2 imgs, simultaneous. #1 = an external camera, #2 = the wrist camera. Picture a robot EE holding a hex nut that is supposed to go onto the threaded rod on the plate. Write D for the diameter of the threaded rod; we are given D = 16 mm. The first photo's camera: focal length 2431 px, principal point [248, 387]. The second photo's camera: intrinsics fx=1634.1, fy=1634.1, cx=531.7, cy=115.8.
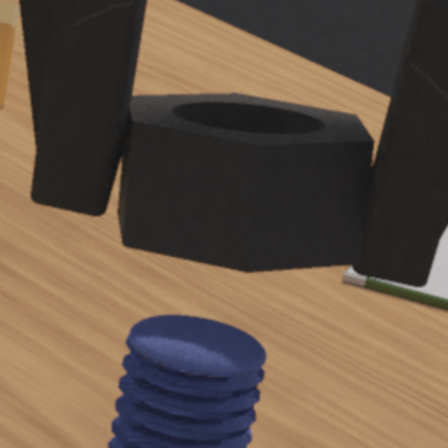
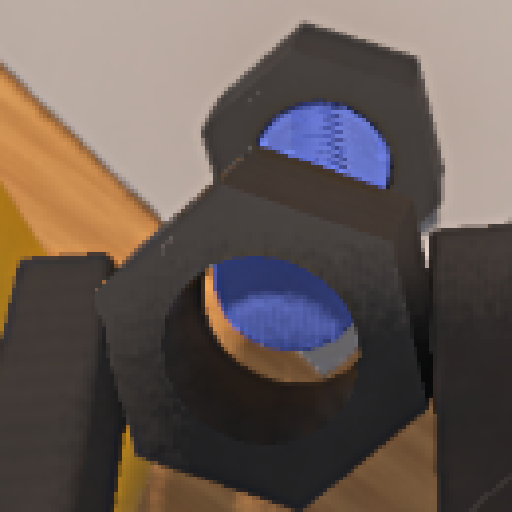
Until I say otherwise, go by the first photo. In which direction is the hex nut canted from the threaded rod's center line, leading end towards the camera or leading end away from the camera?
Towards

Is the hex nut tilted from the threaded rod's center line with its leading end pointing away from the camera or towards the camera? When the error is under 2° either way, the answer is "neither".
Towards

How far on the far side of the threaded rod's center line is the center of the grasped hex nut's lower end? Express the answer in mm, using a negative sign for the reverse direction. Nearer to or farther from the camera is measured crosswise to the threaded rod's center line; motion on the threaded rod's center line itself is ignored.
3.1

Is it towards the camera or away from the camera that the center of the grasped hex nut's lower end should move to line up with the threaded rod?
Towards

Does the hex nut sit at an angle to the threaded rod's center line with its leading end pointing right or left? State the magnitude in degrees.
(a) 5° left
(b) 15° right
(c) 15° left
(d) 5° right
d

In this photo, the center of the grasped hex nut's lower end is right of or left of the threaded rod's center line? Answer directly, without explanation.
Right

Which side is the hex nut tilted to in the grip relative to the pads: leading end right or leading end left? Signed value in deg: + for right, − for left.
6
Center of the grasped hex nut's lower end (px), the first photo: [236, 239]
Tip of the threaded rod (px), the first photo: [198, 339]
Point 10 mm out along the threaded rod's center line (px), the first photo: [214, 255]
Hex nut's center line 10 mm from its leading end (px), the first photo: [245, 150]
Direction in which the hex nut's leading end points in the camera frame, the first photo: [-0.10, 0.95, 0.29]
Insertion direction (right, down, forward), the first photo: [-0.18, 0.91, 0.37]
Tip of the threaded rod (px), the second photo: [290, 281]
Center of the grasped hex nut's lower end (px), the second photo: [294, 297]
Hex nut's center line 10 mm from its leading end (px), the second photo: [270, 336]
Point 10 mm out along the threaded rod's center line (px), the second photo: [277, 325]
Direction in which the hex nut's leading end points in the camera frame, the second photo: [0.06, -0.23, 0.97]
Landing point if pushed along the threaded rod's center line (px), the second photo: [306, 250]
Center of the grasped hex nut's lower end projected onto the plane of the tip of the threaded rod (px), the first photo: [218, 333]

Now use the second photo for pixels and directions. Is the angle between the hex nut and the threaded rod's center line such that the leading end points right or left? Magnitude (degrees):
Right, 6°

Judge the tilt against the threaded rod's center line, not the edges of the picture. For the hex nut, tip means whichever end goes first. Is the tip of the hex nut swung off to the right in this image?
Yes.
